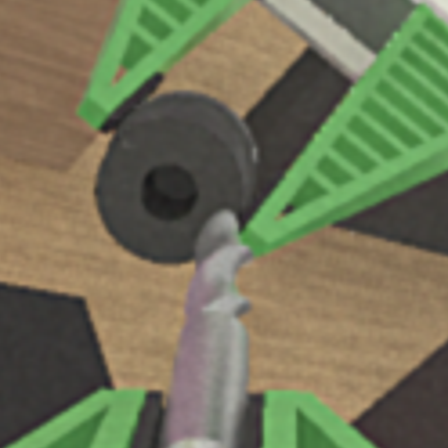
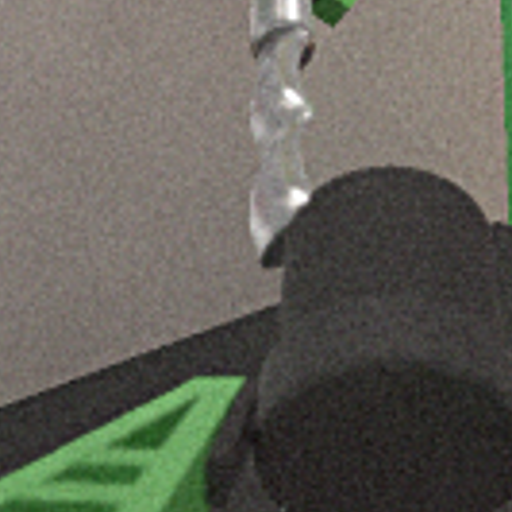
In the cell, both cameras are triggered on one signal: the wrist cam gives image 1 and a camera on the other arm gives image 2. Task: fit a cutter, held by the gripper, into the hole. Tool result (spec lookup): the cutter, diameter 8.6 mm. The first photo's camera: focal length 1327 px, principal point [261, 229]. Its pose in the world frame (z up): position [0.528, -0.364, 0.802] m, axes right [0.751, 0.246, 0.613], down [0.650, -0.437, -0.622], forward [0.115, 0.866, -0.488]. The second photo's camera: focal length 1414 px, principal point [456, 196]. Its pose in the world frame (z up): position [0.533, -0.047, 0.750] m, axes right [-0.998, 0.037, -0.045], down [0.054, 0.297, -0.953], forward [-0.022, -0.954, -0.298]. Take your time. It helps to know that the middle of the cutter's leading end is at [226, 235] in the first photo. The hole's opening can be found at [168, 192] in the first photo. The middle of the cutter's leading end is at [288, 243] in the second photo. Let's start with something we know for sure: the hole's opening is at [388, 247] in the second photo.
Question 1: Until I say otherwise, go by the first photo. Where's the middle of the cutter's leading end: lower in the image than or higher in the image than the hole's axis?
Lower
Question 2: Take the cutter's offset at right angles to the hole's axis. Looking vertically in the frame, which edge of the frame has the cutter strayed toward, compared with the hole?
The bottom edge
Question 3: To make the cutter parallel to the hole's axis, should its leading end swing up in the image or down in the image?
Down
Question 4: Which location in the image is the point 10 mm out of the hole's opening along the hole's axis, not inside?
[163, 204]
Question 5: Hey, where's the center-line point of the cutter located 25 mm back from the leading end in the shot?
[220, 289]
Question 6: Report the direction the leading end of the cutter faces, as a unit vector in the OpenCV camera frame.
[0.01, -0.28, 0.96]
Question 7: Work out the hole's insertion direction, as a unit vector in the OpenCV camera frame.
[0.02, -0.19, 0.98]
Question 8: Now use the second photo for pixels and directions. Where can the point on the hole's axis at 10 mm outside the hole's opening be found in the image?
[387, 191]
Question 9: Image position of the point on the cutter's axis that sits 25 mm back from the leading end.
[285, 124]
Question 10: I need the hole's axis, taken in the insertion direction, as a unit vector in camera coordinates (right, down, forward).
[0.05, 0.61, -0.79]
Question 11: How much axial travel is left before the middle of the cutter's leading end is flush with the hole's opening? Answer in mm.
1 mm
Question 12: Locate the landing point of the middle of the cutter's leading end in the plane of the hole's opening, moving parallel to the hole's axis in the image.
[288, 246]
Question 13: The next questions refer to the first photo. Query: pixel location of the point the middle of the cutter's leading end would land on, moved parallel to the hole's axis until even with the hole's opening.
[226, 235]
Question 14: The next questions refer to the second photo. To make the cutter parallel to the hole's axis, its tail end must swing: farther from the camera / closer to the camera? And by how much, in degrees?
4 deg closer
